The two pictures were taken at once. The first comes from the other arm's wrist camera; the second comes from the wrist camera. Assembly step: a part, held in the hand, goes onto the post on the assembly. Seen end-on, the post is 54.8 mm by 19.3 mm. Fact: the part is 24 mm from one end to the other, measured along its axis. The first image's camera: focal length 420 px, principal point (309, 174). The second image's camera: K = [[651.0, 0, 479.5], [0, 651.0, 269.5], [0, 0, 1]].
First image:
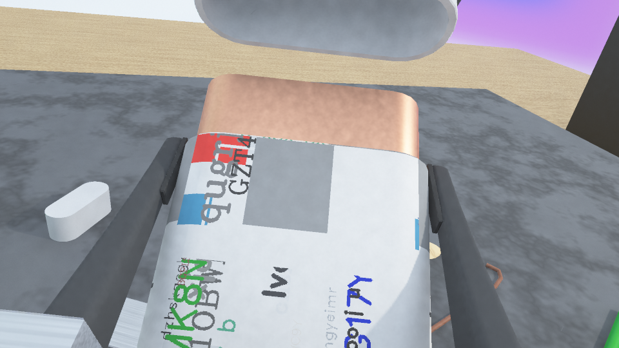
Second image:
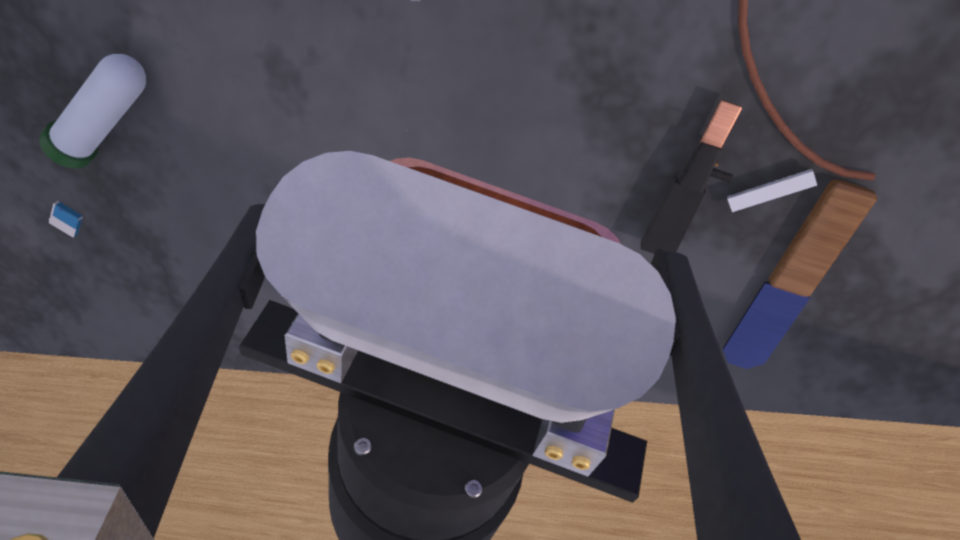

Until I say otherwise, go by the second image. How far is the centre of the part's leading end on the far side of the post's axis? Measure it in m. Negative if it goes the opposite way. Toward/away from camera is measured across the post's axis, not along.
-0.020
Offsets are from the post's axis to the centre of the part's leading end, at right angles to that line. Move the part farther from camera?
Yes
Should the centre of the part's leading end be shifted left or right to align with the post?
Right
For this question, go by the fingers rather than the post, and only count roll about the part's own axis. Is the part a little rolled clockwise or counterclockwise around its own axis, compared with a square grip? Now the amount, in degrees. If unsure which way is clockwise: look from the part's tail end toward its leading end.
14 deg clockwise
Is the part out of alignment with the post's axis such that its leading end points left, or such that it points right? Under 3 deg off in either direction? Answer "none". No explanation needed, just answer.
none
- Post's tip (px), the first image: (312, 104)
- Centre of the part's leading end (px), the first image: (324, 19)
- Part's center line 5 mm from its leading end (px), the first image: (325, 2)
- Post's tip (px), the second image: (492, 232)
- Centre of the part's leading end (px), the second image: (461, 313)
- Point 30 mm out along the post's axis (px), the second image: (506, 166)
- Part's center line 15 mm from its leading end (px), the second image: (463, 291)
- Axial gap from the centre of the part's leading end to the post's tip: 0.010 m
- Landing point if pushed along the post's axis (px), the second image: (459, 325)
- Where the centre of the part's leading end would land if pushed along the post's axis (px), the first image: (320, 54)
